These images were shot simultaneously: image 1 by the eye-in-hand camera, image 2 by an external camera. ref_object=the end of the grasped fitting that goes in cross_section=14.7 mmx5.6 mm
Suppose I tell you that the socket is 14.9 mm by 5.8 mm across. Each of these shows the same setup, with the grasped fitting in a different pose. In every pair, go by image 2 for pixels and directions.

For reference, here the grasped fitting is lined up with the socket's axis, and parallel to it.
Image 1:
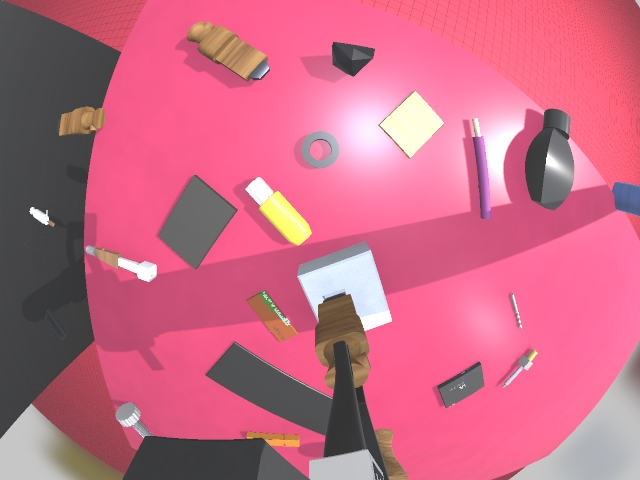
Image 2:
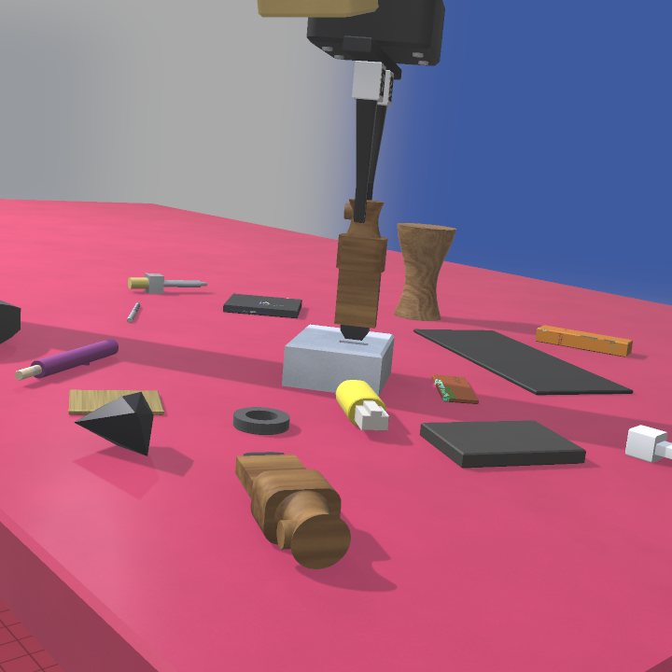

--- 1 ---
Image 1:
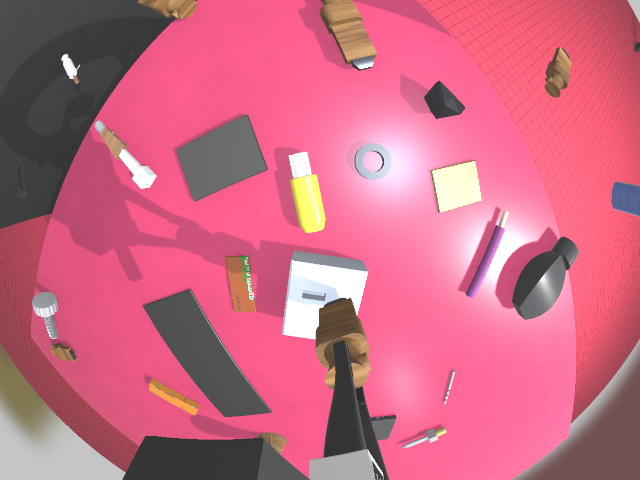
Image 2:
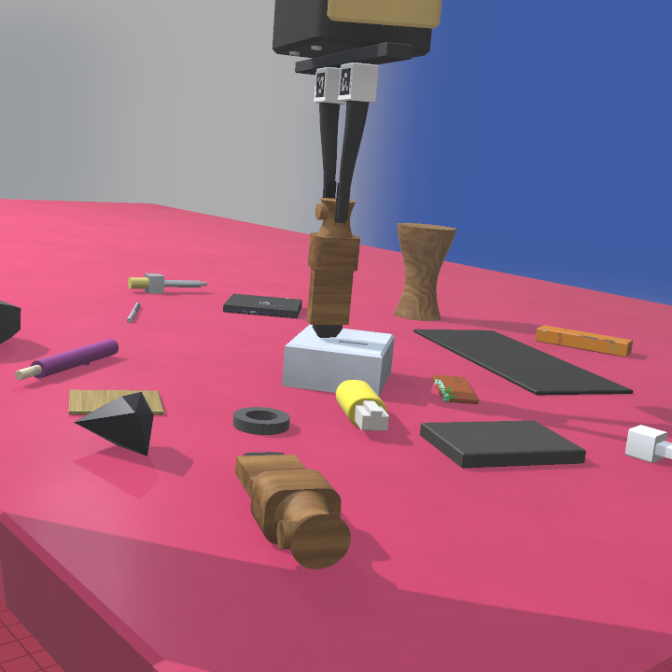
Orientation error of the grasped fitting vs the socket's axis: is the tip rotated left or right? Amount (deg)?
0 deg
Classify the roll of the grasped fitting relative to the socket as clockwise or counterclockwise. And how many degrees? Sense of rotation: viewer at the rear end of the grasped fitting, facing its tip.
Counterclockwise, 30 deg
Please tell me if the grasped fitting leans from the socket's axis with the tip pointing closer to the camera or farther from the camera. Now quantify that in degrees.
Farther, 2 deg
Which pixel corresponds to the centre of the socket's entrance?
[353, 342]
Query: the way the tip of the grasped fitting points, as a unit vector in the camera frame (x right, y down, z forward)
[-0.08, 0.97, 0.24]

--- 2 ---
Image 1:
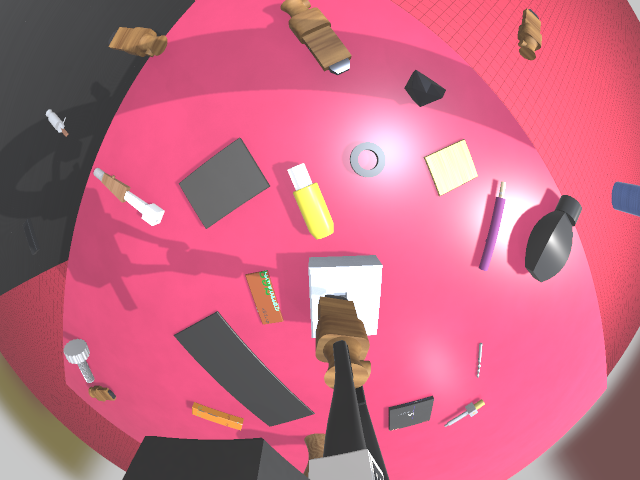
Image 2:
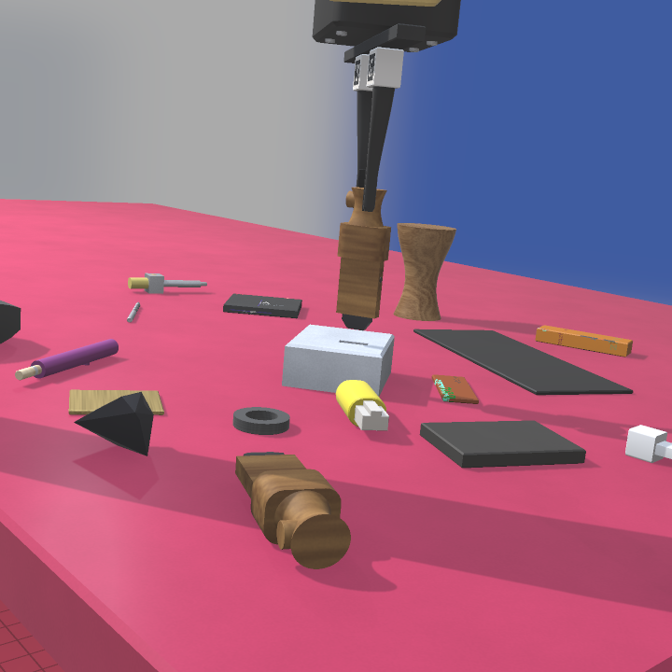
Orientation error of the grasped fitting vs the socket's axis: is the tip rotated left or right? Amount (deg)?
0 deg
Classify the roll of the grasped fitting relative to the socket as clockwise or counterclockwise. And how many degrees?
Clockwise, 12 deg
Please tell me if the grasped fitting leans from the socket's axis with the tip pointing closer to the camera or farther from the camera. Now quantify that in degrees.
0 deg
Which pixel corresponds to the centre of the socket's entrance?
[353, 342]
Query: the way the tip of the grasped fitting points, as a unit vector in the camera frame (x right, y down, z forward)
[-0.08, 0.98, 0.20]

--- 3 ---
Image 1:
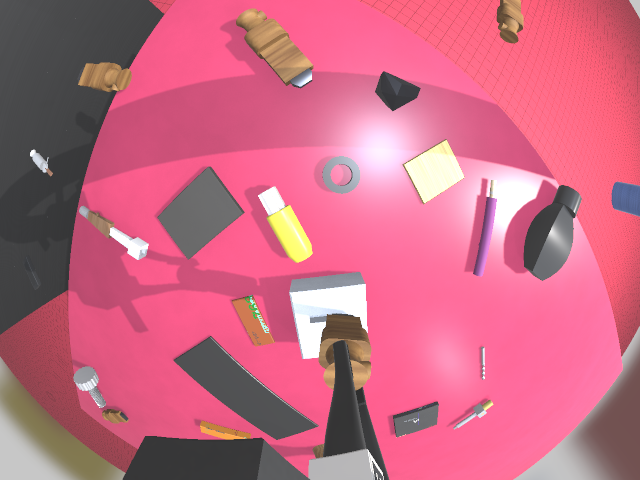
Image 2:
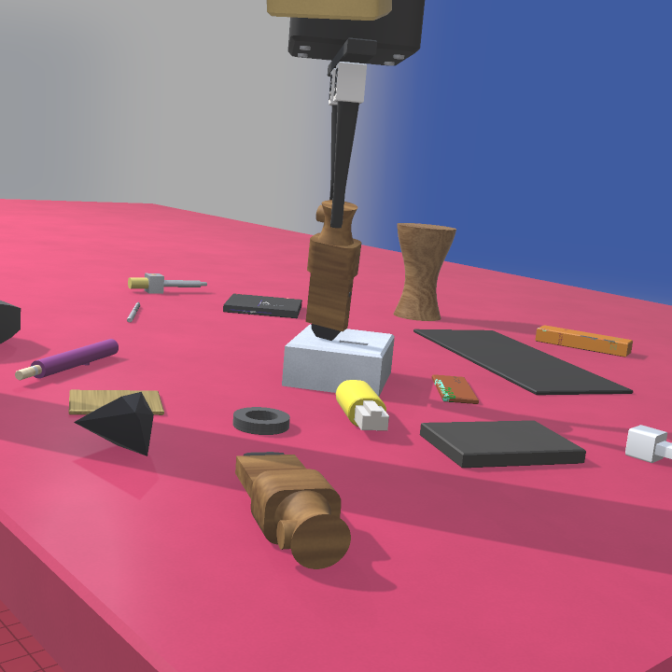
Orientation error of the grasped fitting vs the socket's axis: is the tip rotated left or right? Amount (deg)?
Left, 1 deg
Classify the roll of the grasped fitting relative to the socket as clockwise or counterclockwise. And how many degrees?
Clockwise, 12 deg
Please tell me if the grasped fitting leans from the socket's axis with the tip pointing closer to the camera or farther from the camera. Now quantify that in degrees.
Farther, 12 deg
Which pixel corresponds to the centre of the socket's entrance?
[353, 342]
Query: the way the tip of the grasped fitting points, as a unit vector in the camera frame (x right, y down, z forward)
[-0.10, 0.91, 0.40]
